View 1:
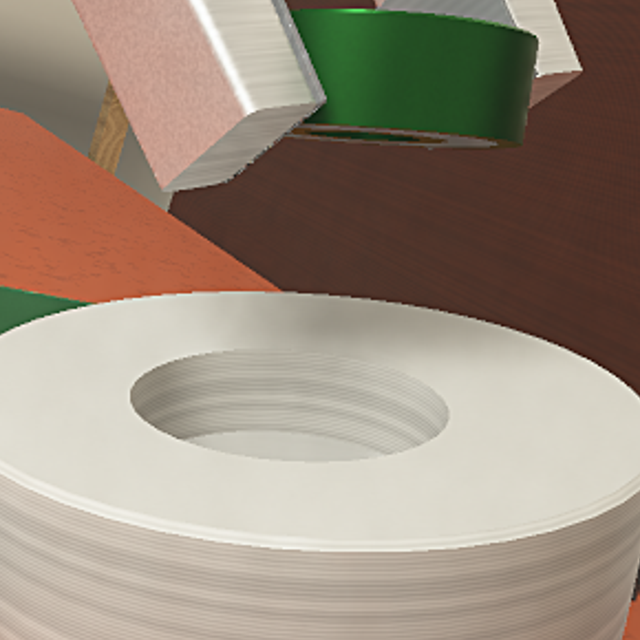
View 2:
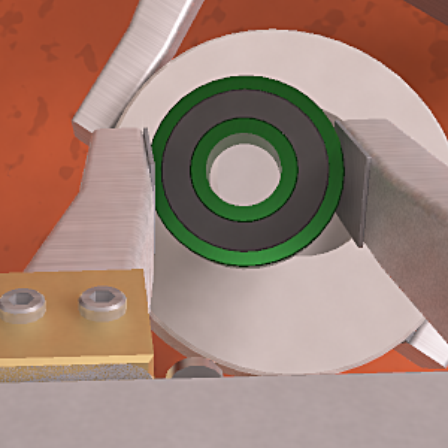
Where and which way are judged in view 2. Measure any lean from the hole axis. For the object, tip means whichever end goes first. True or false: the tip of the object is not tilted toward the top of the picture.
False
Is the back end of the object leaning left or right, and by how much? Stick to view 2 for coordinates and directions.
Left, 10.1°
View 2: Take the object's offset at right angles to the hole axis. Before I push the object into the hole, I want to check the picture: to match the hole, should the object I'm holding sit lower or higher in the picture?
higher
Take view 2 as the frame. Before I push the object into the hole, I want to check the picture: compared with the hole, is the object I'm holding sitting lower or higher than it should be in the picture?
lower
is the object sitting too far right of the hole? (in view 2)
no
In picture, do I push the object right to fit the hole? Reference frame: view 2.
Yes
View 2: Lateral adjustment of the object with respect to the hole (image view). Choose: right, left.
Right
